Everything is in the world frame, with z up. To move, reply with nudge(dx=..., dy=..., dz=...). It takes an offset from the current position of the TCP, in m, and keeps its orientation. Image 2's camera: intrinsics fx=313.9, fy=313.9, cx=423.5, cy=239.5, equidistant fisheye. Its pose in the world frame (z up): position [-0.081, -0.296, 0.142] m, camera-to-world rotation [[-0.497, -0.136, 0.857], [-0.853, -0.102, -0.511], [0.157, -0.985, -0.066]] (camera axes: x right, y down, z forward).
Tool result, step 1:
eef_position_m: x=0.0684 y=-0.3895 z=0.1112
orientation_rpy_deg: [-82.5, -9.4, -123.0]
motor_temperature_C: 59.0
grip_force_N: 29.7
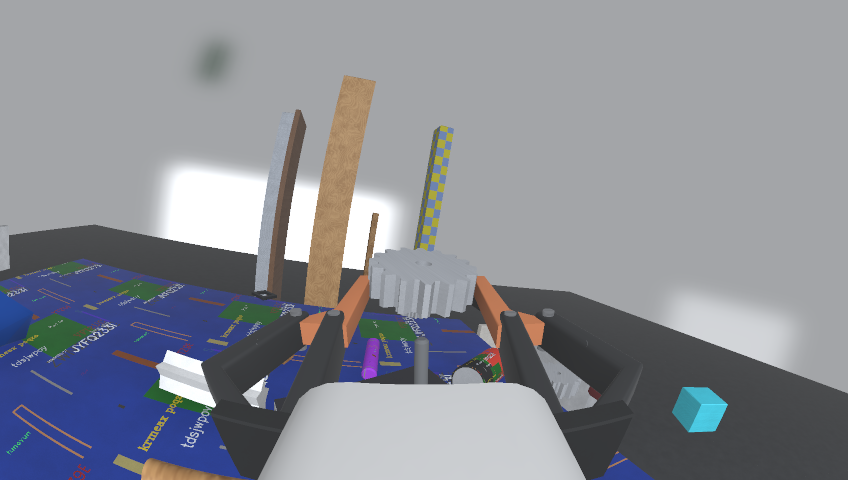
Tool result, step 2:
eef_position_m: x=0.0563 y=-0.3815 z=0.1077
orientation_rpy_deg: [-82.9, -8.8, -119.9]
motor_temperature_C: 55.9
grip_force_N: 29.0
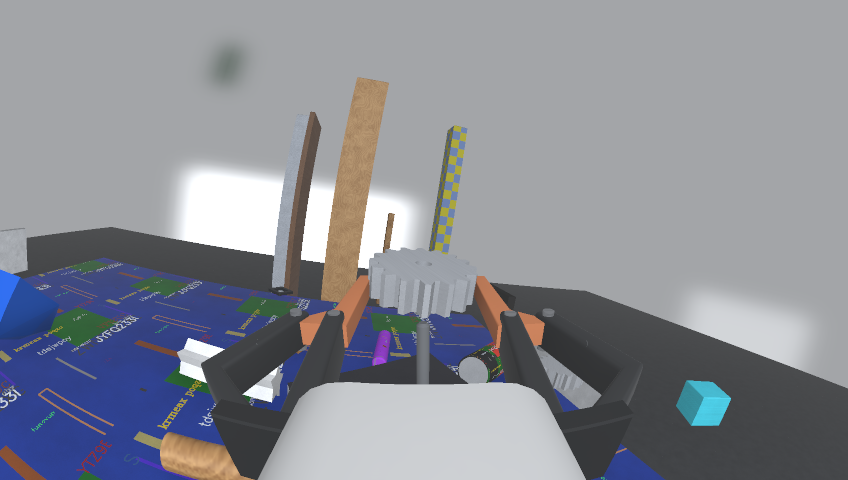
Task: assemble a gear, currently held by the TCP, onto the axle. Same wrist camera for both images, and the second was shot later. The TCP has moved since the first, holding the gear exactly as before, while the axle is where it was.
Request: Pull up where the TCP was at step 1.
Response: x=0.0684 y=-0.3895 z=0.1112

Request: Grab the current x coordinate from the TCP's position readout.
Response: 0.0563

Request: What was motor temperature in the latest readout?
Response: 55.9 C
